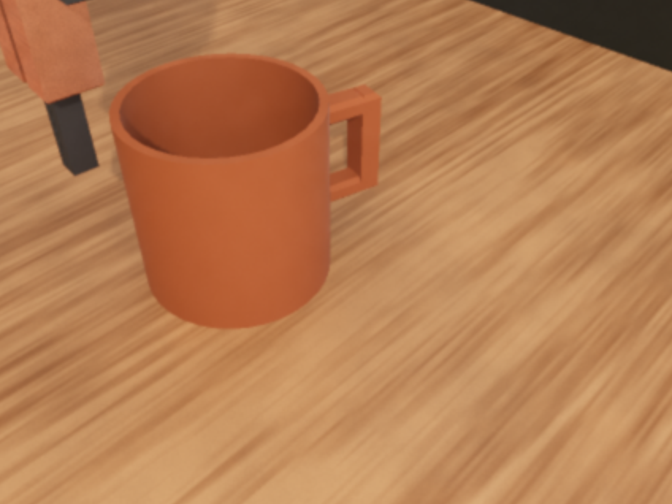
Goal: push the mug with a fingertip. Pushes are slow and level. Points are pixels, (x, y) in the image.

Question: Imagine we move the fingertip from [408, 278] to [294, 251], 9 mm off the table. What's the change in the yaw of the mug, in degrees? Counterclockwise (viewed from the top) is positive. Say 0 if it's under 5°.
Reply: 0
